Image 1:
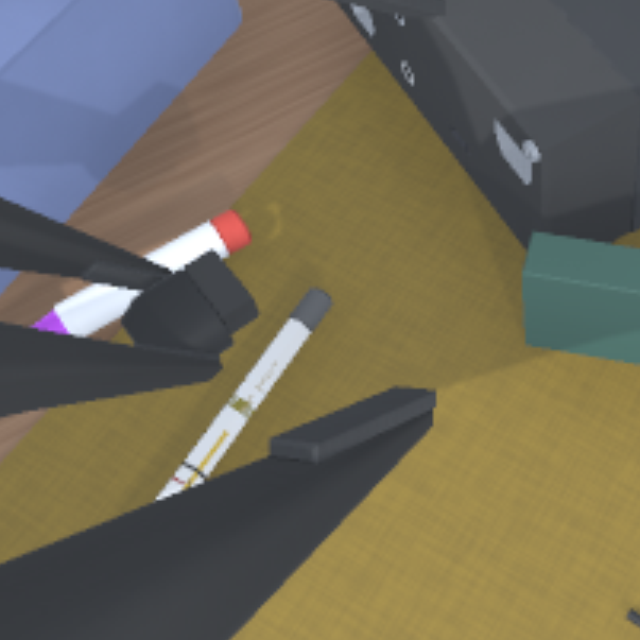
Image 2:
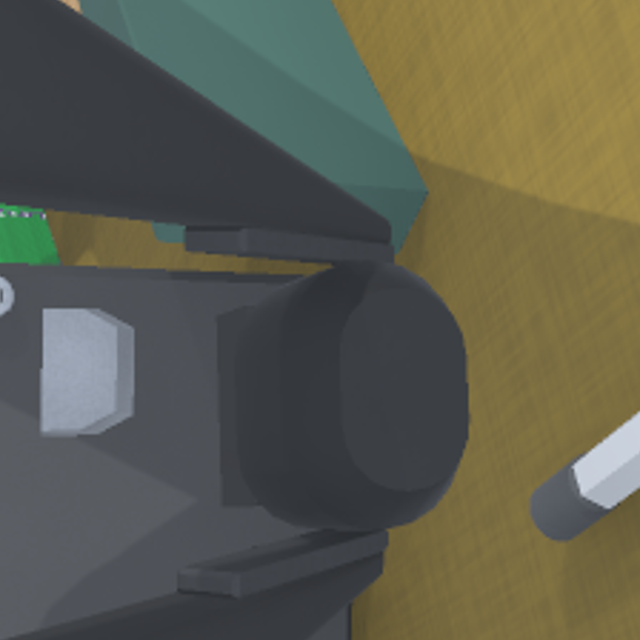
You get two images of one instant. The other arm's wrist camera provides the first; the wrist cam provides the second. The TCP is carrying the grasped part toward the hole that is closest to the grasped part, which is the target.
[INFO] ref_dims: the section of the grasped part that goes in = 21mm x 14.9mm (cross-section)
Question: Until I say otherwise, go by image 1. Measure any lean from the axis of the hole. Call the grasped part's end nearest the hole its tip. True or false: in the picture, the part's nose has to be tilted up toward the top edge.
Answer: False
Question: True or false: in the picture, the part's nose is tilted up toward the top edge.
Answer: True
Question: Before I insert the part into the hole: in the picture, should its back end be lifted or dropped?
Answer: Lifted
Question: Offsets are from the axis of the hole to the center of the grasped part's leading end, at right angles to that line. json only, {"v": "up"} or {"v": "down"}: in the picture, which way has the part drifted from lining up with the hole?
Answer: {"v": "up"}
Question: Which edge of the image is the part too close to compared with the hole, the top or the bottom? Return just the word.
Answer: top
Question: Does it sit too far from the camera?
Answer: No.
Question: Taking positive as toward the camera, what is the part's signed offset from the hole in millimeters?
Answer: +3.8 mm
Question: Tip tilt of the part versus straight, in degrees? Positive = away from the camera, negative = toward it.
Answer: +5.2°
